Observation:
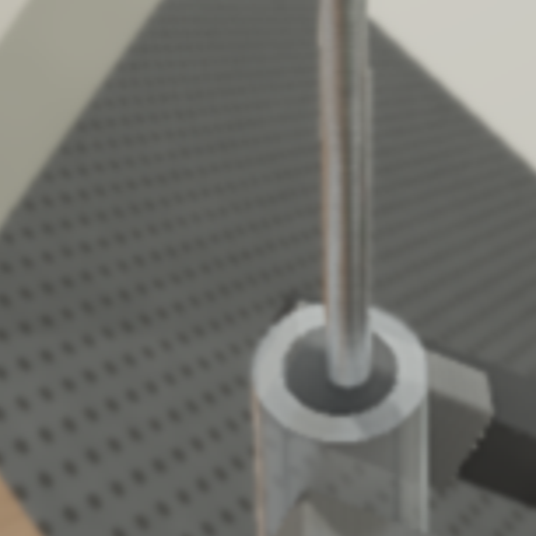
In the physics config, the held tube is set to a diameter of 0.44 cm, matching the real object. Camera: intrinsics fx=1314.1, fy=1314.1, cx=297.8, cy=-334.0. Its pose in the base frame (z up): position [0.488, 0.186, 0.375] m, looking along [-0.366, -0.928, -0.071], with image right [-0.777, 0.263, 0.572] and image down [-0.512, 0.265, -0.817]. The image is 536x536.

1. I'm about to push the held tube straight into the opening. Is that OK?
Yes. It's lined up and straight, so slide it straight in.
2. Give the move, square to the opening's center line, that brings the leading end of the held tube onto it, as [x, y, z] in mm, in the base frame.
[0.3, -1.3, -0.3]
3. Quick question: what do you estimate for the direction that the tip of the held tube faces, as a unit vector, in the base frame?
[-0.61, 0.00, -0.79]
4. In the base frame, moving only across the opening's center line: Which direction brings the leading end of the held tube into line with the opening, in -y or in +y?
-y
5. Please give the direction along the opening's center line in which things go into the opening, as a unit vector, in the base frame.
[-0.61, 0.00, -0.79]
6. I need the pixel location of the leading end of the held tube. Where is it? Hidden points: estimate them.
(348, 368)
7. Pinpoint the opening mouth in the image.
(340, 367)
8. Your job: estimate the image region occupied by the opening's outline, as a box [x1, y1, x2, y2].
[281, 323, 399, 416]
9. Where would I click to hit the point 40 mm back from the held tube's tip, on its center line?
(343, 7)
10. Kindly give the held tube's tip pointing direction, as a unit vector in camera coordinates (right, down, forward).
[0.02, 0.96, 0.28]
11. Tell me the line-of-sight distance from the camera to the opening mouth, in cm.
14.8 cm
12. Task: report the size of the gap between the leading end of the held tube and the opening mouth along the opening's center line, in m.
0.001 m
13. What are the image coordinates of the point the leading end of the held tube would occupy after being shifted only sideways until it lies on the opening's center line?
(340, 359)
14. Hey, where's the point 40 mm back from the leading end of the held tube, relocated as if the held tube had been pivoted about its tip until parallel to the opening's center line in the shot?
(343, 8)
